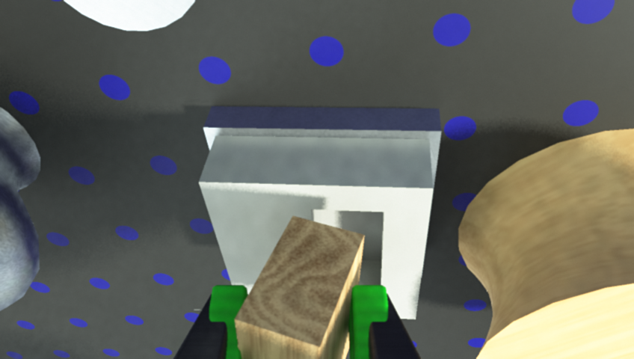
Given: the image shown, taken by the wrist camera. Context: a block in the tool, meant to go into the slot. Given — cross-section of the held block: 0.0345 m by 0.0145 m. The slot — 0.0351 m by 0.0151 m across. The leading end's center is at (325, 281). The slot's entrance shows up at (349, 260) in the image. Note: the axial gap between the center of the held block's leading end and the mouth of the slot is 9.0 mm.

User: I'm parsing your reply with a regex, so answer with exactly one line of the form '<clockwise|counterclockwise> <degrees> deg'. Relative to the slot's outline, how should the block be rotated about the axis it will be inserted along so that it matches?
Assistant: counterclockwise 4 deg

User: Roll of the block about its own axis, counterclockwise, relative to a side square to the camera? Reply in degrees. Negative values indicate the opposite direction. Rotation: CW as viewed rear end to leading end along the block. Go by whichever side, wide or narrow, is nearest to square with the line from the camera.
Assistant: 13

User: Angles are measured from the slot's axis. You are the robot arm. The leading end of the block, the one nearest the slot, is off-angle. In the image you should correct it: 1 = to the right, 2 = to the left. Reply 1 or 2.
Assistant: 2

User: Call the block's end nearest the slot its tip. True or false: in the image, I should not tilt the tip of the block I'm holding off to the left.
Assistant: False

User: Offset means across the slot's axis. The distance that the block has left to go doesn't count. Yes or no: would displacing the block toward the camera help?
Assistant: No

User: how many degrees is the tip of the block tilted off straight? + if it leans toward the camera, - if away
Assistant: -5°

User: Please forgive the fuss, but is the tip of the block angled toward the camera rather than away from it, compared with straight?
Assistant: No

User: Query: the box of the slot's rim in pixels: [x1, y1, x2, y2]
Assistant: [310, 209, 384, 303]

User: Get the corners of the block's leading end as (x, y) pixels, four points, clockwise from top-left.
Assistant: (293, 214), (364, 234), (352, 338), (294, 319)

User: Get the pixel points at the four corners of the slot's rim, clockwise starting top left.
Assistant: (310, 209), (384, 211), (380, 303), (320, 300)

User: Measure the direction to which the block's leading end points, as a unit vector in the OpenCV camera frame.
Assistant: [0.33, -0.60, 0.72]

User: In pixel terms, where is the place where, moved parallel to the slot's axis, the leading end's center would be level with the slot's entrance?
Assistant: (328, 247)

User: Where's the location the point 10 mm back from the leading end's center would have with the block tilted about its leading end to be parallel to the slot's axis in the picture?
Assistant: (320, 324)
